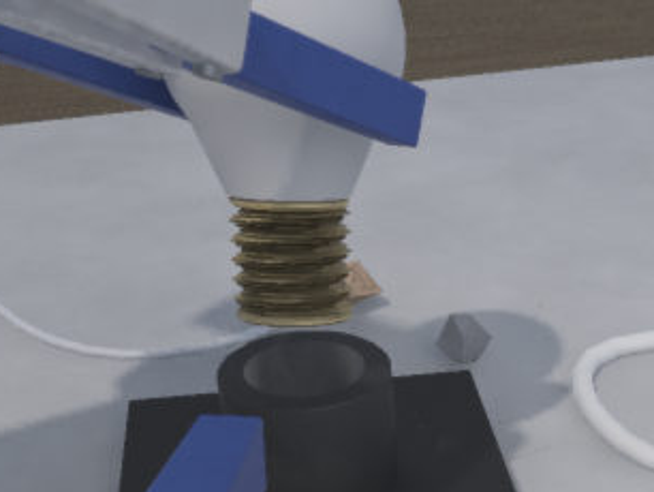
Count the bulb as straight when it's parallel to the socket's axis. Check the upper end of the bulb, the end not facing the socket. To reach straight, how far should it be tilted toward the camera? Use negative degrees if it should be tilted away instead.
14°
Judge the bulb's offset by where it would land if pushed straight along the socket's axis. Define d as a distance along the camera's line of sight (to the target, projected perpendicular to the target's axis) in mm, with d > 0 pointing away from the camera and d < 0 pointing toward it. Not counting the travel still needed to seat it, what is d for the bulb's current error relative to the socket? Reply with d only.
-2.5
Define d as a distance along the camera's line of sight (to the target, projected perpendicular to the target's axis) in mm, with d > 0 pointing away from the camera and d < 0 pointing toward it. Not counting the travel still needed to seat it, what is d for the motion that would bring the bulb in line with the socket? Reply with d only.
2.5
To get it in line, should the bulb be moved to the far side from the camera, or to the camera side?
To the far side from the camera, 2.5 mm.
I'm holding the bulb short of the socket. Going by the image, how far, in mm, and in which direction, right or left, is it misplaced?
0.9 mm, left
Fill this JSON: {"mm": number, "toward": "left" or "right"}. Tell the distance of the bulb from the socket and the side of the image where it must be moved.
{"mm": 0.9, "toward": "right"}
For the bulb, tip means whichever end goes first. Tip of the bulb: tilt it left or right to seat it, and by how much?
Right by 4°
